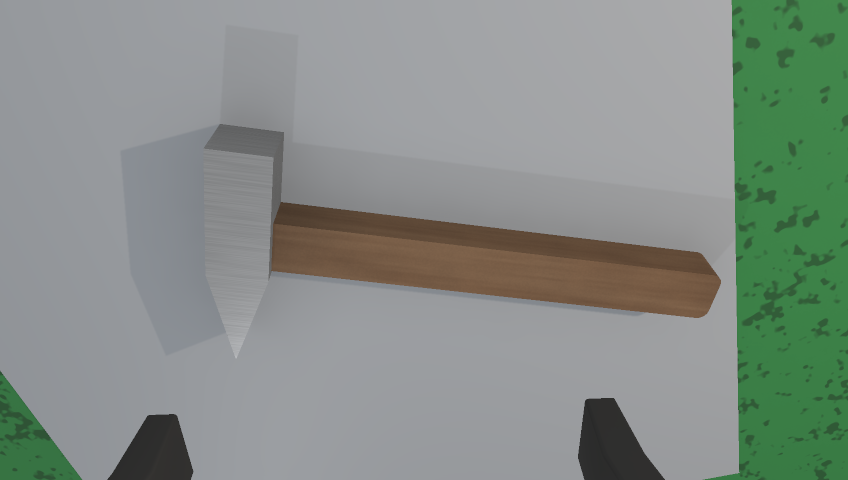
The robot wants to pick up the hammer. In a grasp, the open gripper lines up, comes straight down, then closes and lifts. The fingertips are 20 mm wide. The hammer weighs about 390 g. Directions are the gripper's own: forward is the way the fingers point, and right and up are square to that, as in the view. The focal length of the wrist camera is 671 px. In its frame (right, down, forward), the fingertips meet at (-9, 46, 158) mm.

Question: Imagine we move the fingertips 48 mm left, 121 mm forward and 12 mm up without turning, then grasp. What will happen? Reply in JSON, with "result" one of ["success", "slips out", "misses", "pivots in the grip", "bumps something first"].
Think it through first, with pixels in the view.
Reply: Open fingertips: (142, 183) and (386, 174)
Their height above the table: 12 mm
Way in: clear.
The fingers overlap it by 12 mm from their tips.
Width at the pads: 29 mm
Once gripped, the pads press on it head-on.
Weight: about 390 g
Center of mass: (274, 233), 26 mm horizontally from the middle of where it's gripped
The pads can hold that.
Answer: {"result": "success"}

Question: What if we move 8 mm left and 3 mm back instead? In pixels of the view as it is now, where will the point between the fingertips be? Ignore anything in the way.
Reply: (350, 449)

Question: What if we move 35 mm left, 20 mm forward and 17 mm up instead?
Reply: (239, 332)

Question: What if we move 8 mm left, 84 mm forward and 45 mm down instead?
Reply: (374, 353)

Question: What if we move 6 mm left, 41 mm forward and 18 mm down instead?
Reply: (370, 377)

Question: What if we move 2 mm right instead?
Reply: (391, 437)

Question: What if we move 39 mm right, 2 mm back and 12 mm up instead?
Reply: (556, 399)
